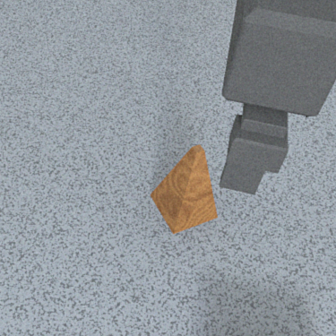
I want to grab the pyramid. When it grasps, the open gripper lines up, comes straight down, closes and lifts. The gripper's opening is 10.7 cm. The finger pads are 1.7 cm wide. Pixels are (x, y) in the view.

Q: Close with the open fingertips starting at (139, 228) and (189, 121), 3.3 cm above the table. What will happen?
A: It slips out as the fingers close.
